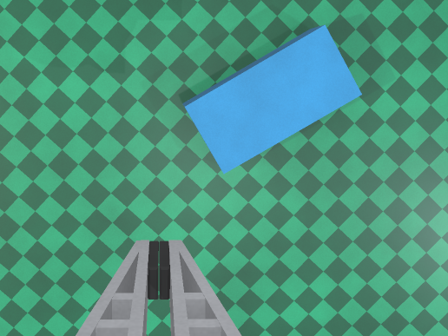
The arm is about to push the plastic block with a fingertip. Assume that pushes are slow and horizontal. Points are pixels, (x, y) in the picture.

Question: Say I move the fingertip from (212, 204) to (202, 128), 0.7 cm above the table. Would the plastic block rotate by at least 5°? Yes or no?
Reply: Yes
